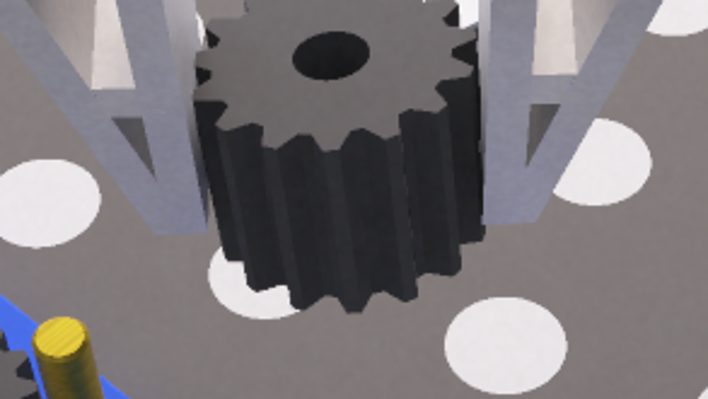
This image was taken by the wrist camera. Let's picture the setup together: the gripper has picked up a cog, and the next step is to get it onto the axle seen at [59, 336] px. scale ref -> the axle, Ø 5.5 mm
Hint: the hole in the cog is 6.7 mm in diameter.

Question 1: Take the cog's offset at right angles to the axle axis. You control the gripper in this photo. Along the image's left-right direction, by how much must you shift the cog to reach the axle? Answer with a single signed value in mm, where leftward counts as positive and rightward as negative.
+29 mm
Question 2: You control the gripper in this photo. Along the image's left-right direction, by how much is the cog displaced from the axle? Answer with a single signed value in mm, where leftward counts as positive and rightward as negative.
-29 mm
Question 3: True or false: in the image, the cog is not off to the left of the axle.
True
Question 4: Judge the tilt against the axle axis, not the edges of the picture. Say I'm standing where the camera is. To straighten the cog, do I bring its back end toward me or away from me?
Toward
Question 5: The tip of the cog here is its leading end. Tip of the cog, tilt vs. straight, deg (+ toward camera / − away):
8°
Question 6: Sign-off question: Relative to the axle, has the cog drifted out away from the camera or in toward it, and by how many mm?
Out away from the camera, 1 mm
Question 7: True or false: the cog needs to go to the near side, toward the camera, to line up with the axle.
True
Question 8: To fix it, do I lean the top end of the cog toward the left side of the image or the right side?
Right side
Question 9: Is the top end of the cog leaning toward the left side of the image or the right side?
Left side
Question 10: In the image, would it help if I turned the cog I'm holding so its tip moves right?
No
